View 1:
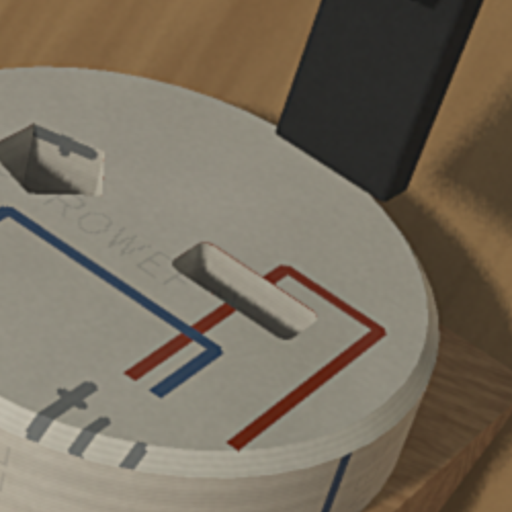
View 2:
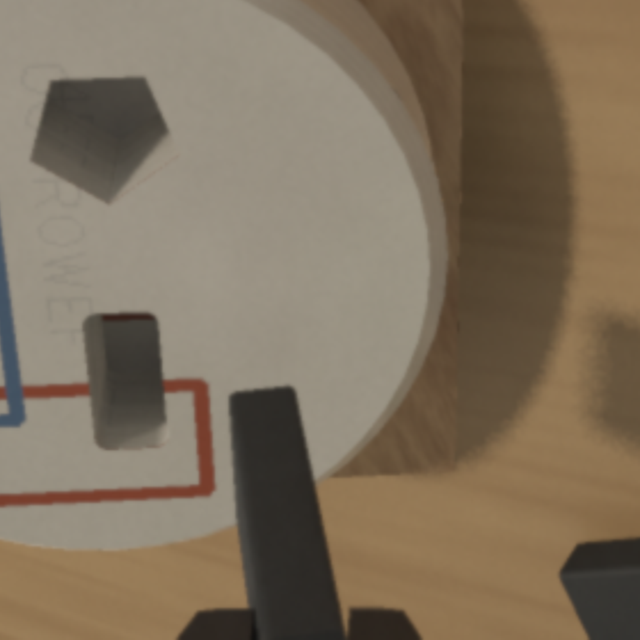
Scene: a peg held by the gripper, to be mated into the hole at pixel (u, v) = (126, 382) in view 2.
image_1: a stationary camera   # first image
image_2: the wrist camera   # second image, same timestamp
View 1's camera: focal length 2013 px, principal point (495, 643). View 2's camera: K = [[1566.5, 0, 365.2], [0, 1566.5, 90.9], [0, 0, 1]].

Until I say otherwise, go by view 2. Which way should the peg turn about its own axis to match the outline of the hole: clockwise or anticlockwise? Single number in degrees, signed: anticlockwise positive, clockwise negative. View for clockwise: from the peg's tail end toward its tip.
0
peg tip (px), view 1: (341, 160)

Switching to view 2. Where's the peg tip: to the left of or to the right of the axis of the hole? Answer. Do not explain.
right

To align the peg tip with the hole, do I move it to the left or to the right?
left
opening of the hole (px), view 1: (245, 290)
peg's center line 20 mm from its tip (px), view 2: (292, 619)
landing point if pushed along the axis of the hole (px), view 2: (265, 377)
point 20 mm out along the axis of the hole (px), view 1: (292, 135)
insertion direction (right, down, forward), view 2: [-0.06, -0.43, 0.90]
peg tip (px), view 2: (265, 455)
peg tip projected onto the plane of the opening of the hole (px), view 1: (313, 245)

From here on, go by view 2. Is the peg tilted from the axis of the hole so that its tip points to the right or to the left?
left
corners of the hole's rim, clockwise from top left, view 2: (80, 314), (157, 310), (168, 447), (95, 450)
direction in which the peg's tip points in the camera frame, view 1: [-0.37, 0.70, 0.61]
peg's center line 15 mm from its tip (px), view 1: (388, 36)
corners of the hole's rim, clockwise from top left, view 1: (166, 263), (205, 239), (322, 316), (286, 343)
